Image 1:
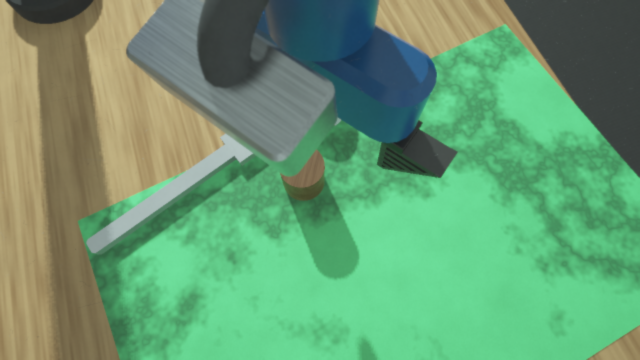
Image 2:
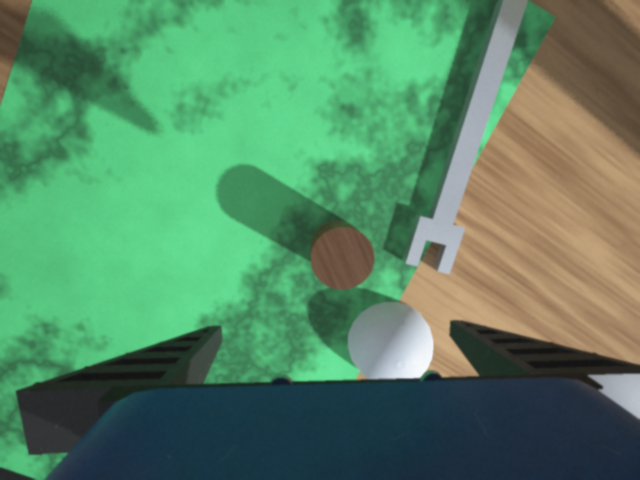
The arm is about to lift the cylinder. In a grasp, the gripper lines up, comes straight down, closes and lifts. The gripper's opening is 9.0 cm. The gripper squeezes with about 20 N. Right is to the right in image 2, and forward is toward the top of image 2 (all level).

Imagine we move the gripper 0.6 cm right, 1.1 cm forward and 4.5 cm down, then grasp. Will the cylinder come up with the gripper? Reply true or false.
false

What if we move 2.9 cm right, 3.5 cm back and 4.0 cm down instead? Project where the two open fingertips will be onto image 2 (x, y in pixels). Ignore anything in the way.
[300, 356] and [462, 352]

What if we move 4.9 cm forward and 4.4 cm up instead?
[149, 220] and [556, 216]

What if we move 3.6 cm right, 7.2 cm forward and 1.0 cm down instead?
[312, 144] and [540, 143]
